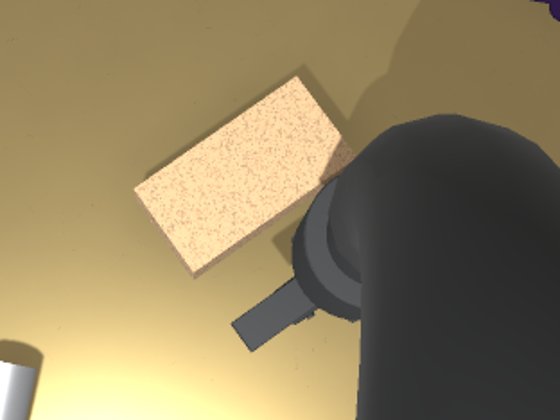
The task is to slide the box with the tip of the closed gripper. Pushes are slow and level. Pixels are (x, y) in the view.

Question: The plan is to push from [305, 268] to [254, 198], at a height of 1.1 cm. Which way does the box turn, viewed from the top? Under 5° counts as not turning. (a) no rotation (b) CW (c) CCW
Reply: a
